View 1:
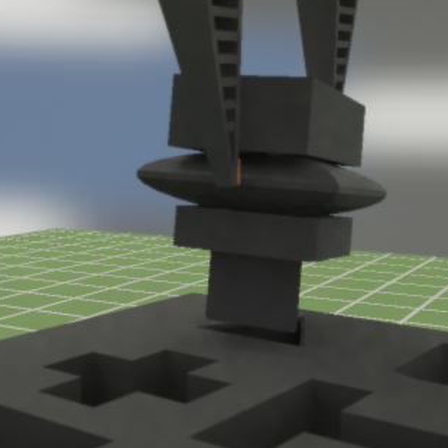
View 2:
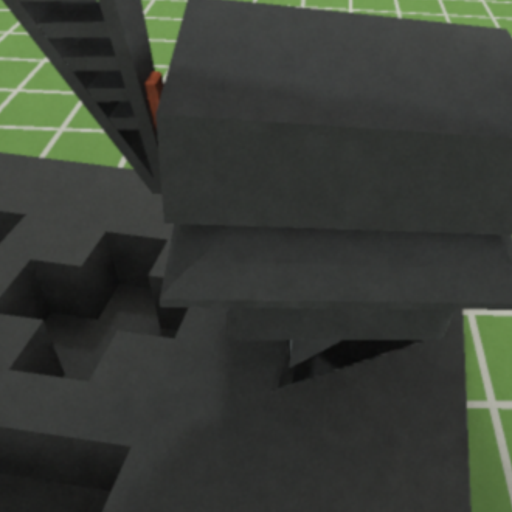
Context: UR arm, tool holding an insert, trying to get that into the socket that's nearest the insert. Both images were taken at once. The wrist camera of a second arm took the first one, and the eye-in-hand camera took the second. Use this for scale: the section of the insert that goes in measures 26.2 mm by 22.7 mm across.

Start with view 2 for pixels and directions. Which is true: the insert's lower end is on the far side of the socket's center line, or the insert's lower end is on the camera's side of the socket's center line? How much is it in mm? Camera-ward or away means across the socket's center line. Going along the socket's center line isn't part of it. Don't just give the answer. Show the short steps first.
View 2: lower end at (320, 318), socket at (333, 329)
View 1: lower end at (259, 322), socket at (266, 329)
Let g be the gap along the axis, d the offset away from view 2's camera, and s the offset to the right in view 2
s ≈ -3.1 mm
In view 2 it looks 2.2 mm out along the axis: 0.62 g + 0.78 d + 0.01 s = 2.2
In view 1 it looks 1.8 mm out along the axis: 0.97 g + 0.1 d + 0.21 s = 1.8
Solving: g = 2.4 mm, d = 0.9 mm
Answer: Far side, 0.9 mm

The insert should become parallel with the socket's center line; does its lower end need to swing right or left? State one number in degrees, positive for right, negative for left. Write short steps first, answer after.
Lower end at (320, 318)
50 mm back along its center line: (354, 138)
If it were straight, that would be at (329, 130)
The difference has a component of 25.7 px right
At about 5.81 px/mm, that's 25.7 / 5.81 = 4.4 mm
Its upper end leans asin(4.4 / 50) = 5° that way, so its lower end points left
Answer: 5

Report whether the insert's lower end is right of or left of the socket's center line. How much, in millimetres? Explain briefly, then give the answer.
Lower end at (320, 318), socket at (333, 329)
Gap along the axis ≈ 2.4 mm
Pushed straight in, it lands at (320, 325)
Its miss has a component of 13.7 px left
Scale that way ≈ 4.39 px/mm
Offset = 13.7 / 4.39 = 3.1 mm
Answer: Left, 3.1 mm

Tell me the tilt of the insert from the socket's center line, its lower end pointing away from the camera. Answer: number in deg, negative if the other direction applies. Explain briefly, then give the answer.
If it were straight, the insert would be seen about 40° from end-on
It's seen about 38° from end-on
Its upper end leans 40 - 38 = 2° towards the camera, so its lower end points away from the camera
Answer: 2

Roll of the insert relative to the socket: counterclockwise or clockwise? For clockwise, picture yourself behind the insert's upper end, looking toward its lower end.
Counterclockwise
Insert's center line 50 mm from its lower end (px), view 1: (273, 143)
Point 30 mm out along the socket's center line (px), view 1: (268, 222)
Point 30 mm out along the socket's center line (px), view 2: (340, 230)
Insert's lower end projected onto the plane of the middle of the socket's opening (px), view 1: (258, 331)
